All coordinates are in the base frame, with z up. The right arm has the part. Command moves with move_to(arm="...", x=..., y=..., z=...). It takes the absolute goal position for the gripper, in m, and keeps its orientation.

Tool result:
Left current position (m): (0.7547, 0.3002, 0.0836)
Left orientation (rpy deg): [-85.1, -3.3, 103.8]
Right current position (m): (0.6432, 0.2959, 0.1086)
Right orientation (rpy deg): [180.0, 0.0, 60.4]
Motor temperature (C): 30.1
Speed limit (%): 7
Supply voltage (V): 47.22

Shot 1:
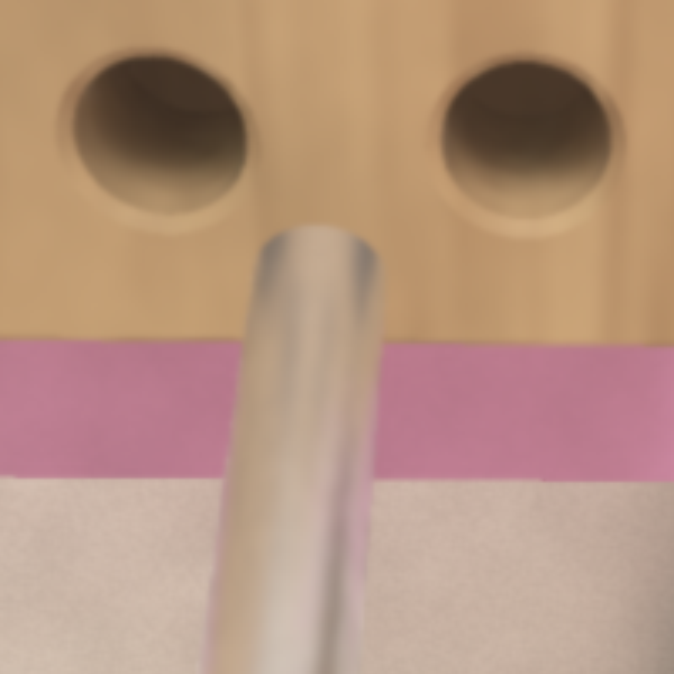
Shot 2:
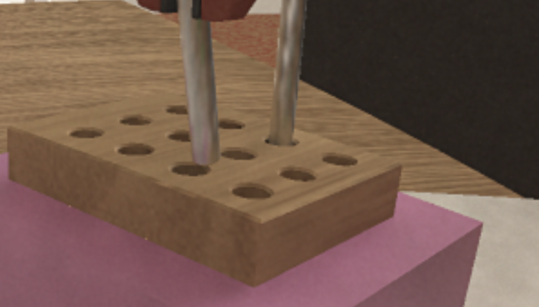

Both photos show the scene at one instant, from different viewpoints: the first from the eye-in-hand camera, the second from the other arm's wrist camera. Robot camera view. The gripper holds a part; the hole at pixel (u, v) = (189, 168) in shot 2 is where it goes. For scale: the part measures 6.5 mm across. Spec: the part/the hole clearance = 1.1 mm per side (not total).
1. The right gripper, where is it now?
(0.6432, 0.2959, 0.1086)
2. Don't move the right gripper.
move_to(arm="right", x=0.6432, y=0.2959, z=0.1086)
